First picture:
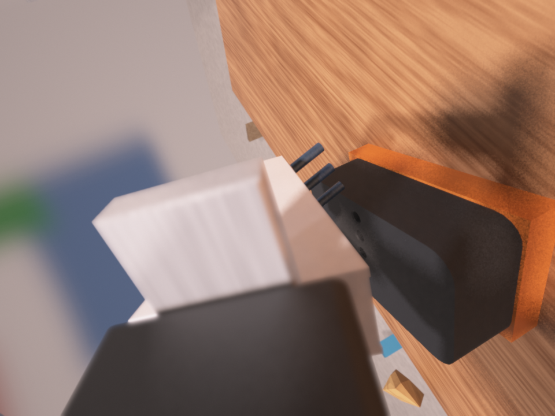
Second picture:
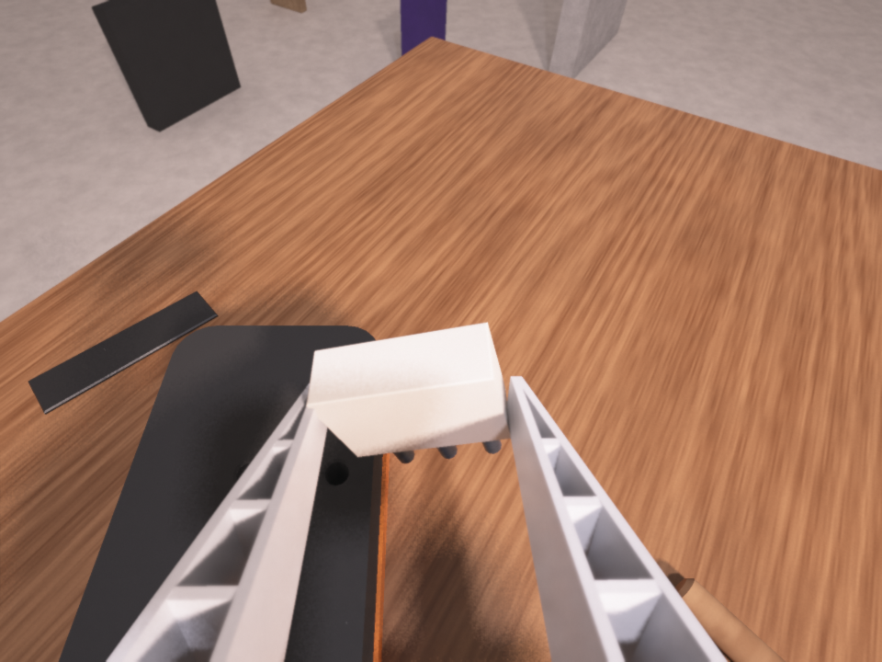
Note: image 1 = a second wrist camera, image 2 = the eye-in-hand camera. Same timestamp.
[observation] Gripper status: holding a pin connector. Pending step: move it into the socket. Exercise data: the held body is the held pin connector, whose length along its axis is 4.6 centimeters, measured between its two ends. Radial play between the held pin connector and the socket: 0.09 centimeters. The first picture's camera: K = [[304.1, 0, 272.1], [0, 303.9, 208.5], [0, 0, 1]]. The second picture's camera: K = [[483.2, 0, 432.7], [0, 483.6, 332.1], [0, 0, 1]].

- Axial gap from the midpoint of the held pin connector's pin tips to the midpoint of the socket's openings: 5.8 mm
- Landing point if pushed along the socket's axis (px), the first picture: [342, 162]
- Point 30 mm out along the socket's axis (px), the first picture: [310, 260]
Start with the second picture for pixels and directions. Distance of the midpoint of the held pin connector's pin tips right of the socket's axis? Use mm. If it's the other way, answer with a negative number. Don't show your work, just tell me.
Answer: 42.3
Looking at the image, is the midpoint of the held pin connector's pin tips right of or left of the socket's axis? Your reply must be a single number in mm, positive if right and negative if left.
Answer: 42.3
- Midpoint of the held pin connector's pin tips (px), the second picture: [448, 450]
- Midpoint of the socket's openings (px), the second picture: [292, 473]
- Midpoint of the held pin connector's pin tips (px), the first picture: [331, 166]
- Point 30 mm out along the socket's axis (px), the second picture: [264, 423]
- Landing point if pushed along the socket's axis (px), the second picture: [447, 458]
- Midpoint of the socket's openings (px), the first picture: [359, 235]
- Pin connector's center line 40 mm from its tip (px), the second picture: [405, 378]
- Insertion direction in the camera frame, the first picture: [0.89, -0.41, 0.19]
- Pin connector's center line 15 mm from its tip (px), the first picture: [307, 186]
